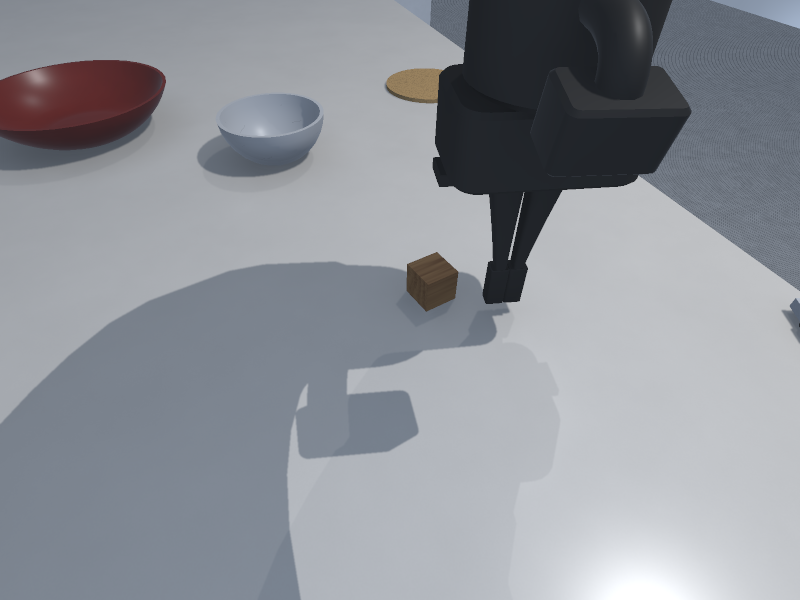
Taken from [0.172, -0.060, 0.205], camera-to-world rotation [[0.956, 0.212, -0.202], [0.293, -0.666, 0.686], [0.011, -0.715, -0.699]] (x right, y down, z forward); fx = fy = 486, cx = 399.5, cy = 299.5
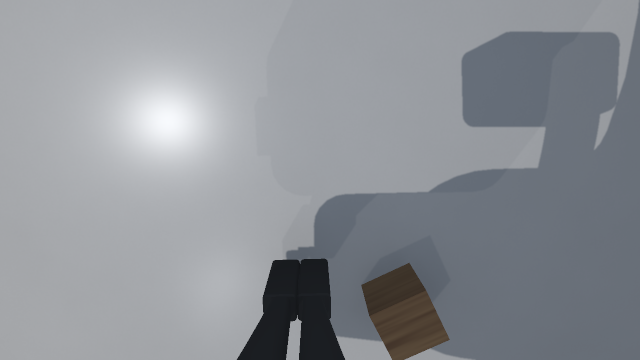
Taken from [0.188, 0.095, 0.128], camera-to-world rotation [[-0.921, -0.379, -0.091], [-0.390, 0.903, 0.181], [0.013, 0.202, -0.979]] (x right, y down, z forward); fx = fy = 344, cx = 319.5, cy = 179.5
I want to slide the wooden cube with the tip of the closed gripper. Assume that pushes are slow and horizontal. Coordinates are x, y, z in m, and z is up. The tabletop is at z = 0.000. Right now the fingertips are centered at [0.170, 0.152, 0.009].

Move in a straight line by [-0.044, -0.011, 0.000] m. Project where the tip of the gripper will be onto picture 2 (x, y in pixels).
[418, 285]

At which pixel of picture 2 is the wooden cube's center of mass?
[402, 310]

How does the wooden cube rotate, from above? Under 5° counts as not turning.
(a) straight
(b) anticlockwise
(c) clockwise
c

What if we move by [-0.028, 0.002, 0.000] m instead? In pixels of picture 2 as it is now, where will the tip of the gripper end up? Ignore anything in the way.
[366, 300]

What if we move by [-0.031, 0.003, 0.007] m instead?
[375, 315]
